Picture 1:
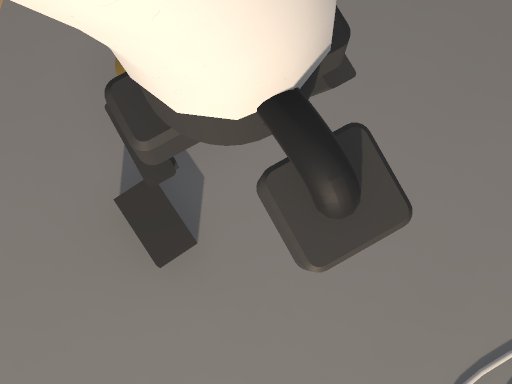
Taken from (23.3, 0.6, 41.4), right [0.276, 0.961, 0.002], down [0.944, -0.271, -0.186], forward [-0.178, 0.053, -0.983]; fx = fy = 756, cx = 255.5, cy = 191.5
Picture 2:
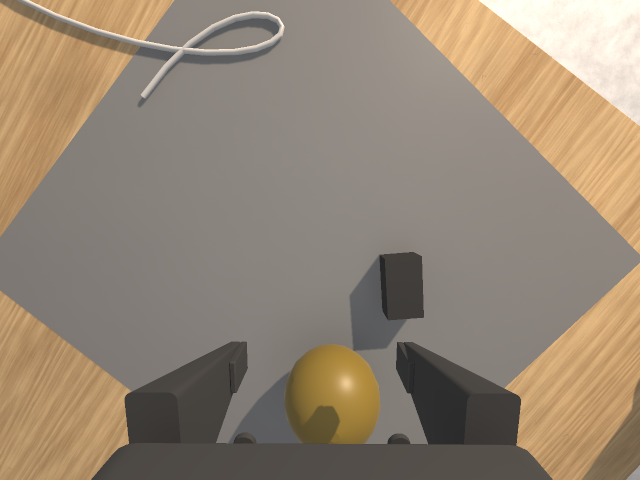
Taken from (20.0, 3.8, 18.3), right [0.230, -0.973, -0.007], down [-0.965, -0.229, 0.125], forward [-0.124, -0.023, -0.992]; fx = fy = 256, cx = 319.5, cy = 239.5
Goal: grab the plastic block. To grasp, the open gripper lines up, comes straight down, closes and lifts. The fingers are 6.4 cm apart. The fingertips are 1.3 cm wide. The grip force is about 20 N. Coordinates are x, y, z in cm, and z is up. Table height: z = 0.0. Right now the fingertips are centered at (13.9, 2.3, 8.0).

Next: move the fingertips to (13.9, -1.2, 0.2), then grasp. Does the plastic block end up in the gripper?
No

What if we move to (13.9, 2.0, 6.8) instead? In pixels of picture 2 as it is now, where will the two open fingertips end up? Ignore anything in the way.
(261, 341) and (395, 342)

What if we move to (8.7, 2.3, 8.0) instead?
(225, 457) and (365, 458)

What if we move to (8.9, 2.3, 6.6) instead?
(236, 429) and (363, 430)

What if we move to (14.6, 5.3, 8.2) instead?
(179, 325) and (333, 325)
